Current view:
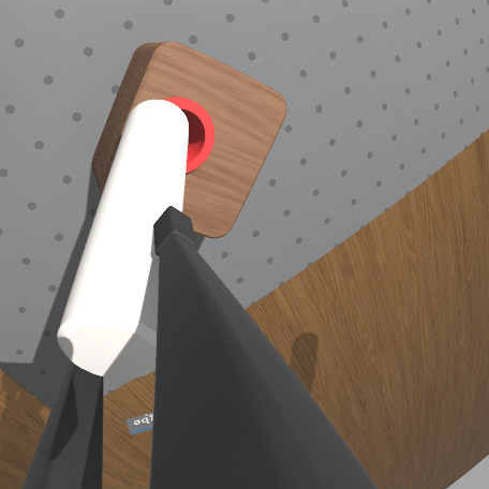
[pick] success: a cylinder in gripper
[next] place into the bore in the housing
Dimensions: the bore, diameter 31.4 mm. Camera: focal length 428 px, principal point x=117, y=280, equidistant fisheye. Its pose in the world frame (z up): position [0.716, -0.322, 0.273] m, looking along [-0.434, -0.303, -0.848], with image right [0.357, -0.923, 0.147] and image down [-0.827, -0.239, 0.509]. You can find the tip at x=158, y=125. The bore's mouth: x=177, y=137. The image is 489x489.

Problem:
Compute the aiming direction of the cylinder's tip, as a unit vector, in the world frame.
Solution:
[0.38, -0.18, -0.91]
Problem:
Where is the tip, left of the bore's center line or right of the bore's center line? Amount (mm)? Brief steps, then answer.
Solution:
Tip at x=158, y=125, bore at x=177, y=137
Gap along the axis ≈ 14.8 mm
Pushed straight in, it lands at x=151, y=120
Its miss has a component of 26.5 px left
Scale that way ≈ 1.87 px/mm
Offset = 26.5 / 1.87 = 14.2 mm
So: left, 14.2 mm
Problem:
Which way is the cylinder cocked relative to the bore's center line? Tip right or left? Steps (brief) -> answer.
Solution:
Tip at x=158, y=125
50 mm back along its center line: x=146, y=183
If it were straight, that would be at x=189, y=150
The difference has a component of 38.8 px left
At about 2.55 px/mm, that's 38.8 / 2.55 = 15.2 mm
Its tail end leans asin(15.2 / 50) = 18° that way, so its tip points right
So: right
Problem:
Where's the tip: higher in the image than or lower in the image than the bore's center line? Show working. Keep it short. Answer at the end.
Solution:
Tip at x=158, y=125, bore at x=177, y=137
Gap along the axis ≈ 14.8 mm
Pushed straight in, it lands at x=151, y=120
Its miss has a component of 16.9 px up in the image
Scale that way ≈ 1.86 px/mm
Offset = 16.9 / 1.86 = 9.1 mm
So: higher
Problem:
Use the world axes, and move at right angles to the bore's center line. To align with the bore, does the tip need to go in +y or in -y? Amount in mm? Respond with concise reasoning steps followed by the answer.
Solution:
Move right ≈ 14.1 mm, along [0.36, -0.93, 0.00]
Move down in the image ≈ 9.0 mm, along [-0.93, -0.36, 0.00]
y: 14.1 × -0.93 + 9.0 × -0.36 = -16.4 mm
So: -y, 16.4 mm
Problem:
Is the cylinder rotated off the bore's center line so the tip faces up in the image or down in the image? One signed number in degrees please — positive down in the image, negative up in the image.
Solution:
-17
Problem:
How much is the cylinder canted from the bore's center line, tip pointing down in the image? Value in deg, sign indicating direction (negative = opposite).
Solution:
-17
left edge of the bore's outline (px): x=148, y=137
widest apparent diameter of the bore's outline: 59 px
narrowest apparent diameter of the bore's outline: 56 px
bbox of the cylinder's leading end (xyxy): [131, 101, 184, 148]
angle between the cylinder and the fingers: 15°
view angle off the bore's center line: 20°
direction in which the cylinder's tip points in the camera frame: [0.17, -0.73, 0.66]
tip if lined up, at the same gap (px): x=185, y=143
